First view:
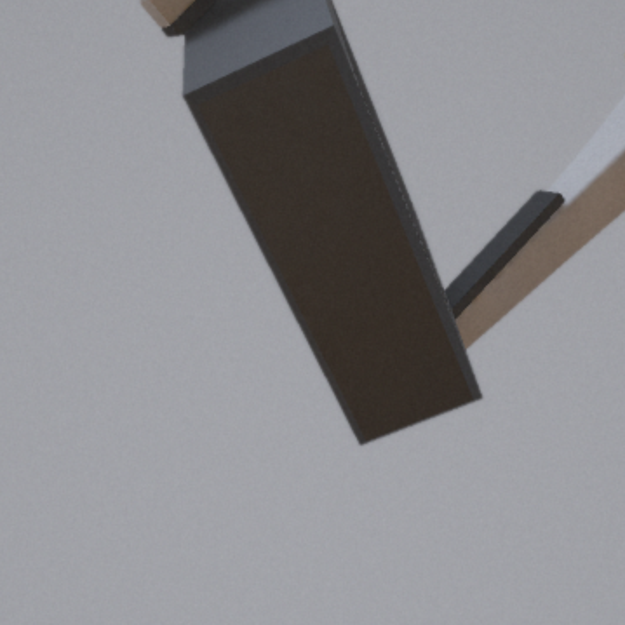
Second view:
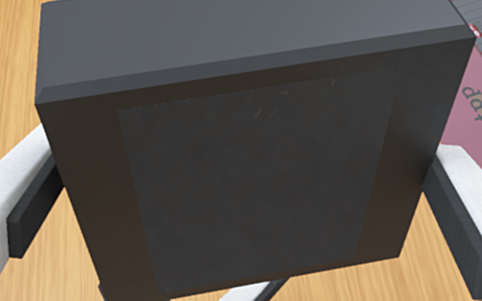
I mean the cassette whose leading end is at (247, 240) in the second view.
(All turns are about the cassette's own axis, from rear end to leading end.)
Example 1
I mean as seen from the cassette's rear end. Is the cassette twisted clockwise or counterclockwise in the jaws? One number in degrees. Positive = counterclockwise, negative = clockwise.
+15
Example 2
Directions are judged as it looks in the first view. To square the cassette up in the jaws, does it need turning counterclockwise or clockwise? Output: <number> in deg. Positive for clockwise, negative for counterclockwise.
-15
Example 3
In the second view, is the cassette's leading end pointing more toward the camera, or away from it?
away
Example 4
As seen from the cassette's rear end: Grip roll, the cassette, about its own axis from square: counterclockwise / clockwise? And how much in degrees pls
15° counterclockwise
